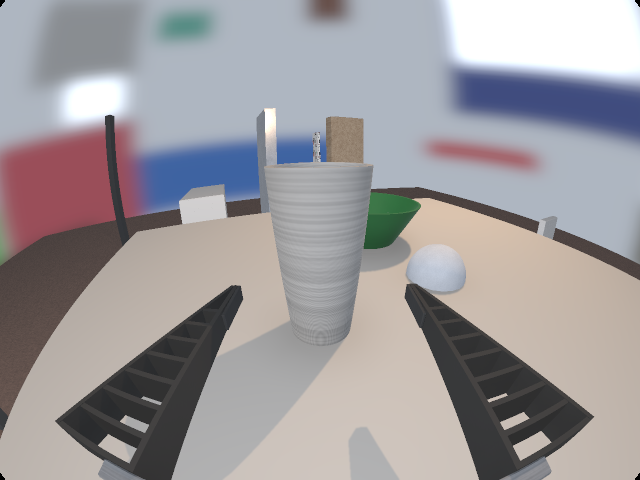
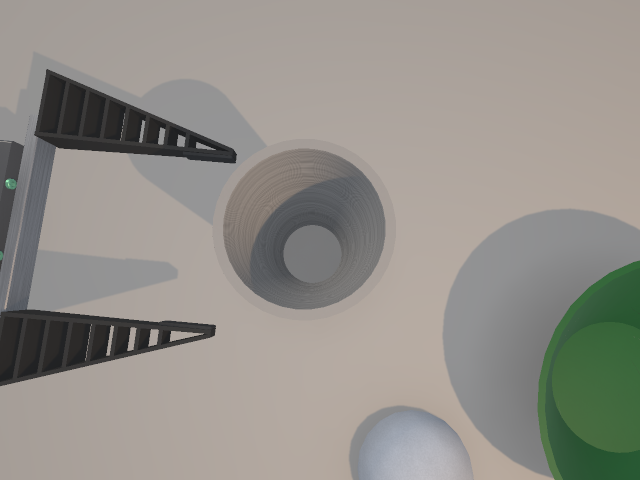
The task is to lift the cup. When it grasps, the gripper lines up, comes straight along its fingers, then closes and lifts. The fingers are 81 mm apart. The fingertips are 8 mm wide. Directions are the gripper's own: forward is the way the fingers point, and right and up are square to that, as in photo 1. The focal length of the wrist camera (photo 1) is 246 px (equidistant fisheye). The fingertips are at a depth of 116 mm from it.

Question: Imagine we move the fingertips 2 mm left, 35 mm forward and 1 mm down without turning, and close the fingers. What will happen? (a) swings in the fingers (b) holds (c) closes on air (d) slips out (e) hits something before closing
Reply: b
